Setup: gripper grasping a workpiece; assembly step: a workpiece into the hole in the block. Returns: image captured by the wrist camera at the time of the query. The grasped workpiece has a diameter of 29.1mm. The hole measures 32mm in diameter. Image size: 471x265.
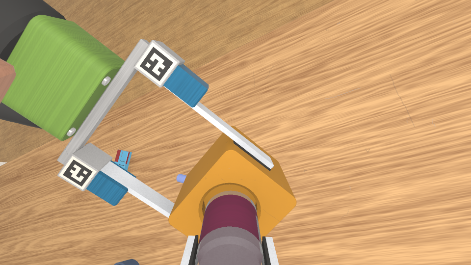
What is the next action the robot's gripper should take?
It's lined up and straight, so slide it straight in.
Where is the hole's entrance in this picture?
[229, 211]
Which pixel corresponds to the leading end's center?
[230, 212]
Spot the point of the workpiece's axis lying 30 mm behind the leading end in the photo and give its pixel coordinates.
[230, 249]
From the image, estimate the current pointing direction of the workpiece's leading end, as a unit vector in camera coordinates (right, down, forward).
[0.00, -0.26, 0.97]
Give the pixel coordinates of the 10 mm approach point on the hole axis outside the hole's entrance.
[229, 221]
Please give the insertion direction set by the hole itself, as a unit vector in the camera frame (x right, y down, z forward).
[0.00, -0.26, 0.97]
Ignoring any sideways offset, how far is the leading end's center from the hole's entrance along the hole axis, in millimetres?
1 mm
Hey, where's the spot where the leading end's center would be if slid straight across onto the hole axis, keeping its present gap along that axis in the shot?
[229, 212]
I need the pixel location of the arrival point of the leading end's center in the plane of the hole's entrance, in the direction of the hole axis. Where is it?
[230, 211]
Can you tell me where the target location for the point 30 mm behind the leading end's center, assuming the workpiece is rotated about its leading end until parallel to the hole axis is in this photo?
[230, 249]
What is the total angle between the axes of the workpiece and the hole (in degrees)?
0°
